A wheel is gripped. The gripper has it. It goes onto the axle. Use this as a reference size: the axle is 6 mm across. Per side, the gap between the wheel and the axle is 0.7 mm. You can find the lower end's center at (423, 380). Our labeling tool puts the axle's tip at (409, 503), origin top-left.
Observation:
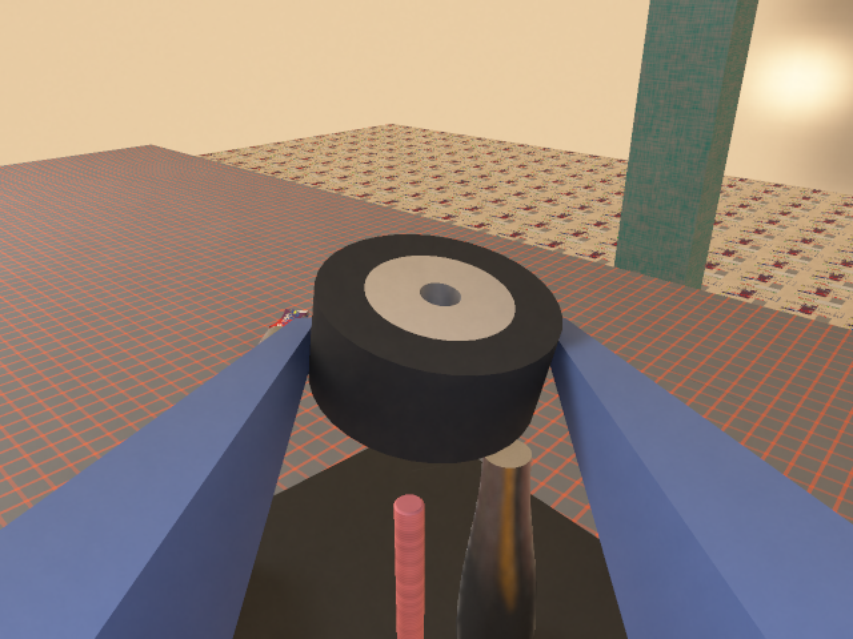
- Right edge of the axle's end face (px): (422, 503)
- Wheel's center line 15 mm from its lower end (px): (436, 316)
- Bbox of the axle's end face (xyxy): [396, 494, 422, 512]
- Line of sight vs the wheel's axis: 50°
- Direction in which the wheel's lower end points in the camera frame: [-0.16, 0.81, 0.56]
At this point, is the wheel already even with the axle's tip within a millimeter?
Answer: No
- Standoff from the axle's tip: 22.7 mm
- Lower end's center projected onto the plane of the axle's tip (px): (423, 474)
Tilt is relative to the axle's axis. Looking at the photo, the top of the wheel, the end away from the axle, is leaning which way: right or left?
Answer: right
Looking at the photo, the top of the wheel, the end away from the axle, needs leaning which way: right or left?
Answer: left
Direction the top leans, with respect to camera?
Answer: Toward the camera.
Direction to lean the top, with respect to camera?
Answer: Away from the camera.
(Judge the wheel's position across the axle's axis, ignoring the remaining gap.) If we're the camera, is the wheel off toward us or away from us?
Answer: away from us
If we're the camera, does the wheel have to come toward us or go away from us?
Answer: toward us
